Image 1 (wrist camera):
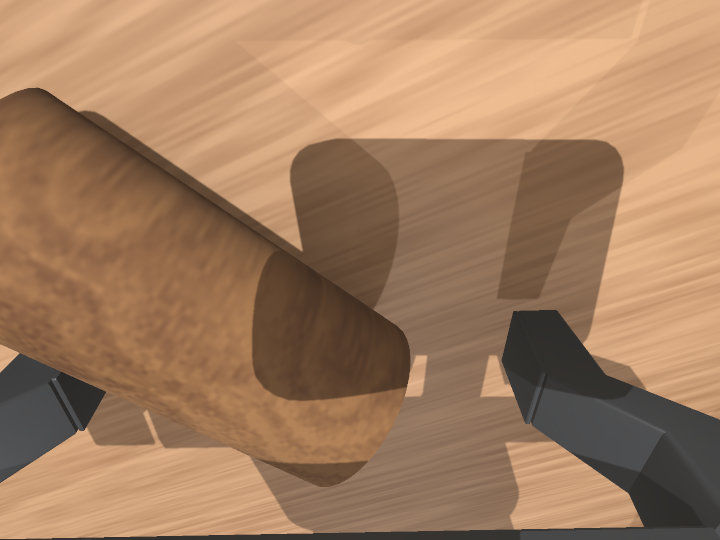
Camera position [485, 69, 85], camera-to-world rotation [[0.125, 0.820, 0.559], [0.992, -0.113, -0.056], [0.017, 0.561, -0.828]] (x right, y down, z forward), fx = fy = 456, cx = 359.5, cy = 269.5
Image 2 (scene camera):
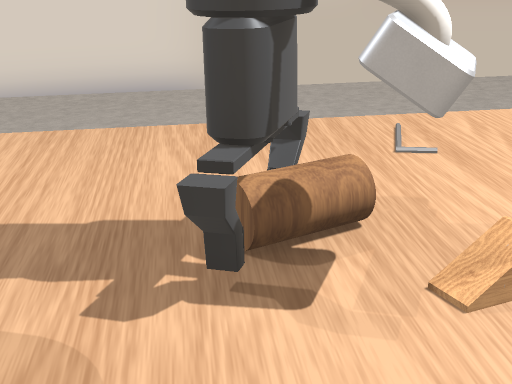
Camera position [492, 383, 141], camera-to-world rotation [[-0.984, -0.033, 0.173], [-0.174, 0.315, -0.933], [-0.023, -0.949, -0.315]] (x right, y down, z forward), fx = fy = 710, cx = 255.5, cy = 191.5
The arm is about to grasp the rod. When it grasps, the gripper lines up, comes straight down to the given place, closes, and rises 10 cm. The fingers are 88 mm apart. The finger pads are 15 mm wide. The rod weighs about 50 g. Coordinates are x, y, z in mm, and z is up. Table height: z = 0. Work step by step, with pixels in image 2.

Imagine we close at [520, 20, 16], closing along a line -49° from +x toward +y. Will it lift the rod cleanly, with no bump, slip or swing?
Open fingertips: [284, 179] and [381, 223]
Their height above the table: 16 mm
Way in: clear.
The fingers overlap it by 22 mm from their tips.
Width at the pads: 36 mm
Once gripped, the pads press on it head-on.
Weight: about 50 g
Center of mass: [297, 200], 20 mm horizontally from the middle of where it's gripped
The pads can hold that.
Answer: Yes
